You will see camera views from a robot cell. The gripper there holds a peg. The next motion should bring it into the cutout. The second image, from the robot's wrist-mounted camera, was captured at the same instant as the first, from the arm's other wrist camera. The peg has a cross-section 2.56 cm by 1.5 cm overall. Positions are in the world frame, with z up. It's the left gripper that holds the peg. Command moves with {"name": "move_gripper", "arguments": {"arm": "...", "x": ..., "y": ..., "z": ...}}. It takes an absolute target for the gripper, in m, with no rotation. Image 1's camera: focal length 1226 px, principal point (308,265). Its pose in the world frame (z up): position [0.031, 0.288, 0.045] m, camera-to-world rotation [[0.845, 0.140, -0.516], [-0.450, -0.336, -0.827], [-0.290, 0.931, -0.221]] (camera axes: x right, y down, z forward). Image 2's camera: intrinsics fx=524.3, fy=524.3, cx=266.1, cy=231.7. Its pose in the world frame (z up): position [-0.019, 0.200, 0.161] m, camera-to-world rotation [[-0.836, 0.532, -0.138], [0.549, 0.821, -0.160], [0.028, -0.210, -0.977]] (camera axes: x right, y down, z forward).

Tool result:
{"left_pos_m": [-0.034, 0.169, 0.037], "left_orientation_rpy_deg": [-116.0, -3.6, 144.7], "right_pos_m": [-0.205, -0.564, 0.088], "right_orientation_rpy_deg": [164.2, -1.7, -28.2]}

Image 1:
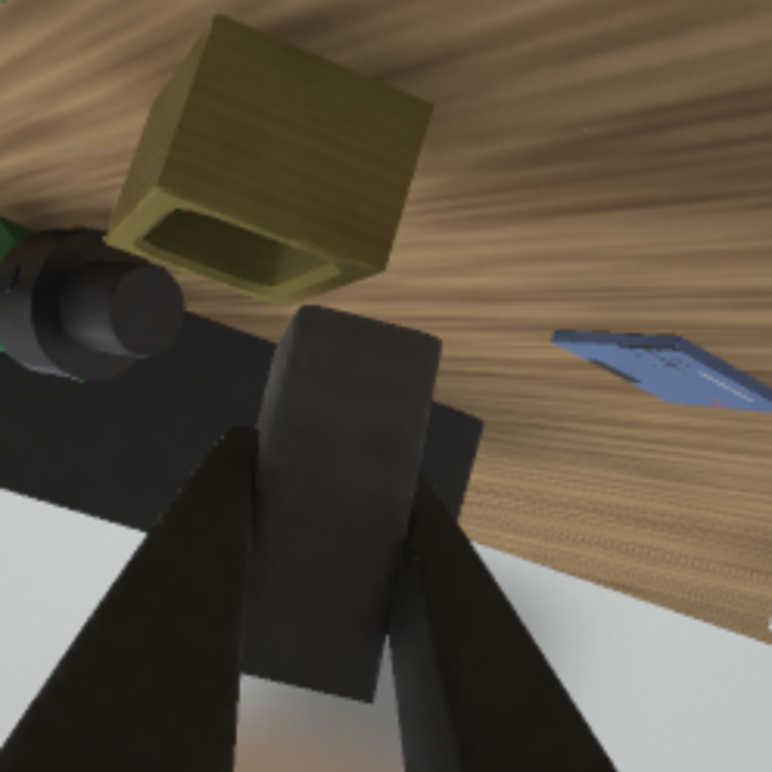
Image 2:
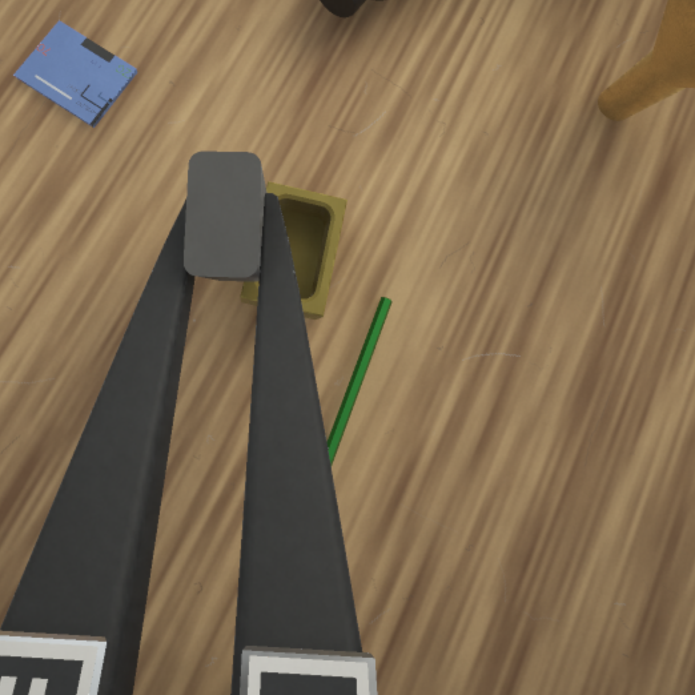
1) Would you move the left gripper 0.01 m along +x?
{"name": "move_gripper", "arguments": {"arm": "left", "x": -0.024, "y": 0.169, "z": 0.037}}
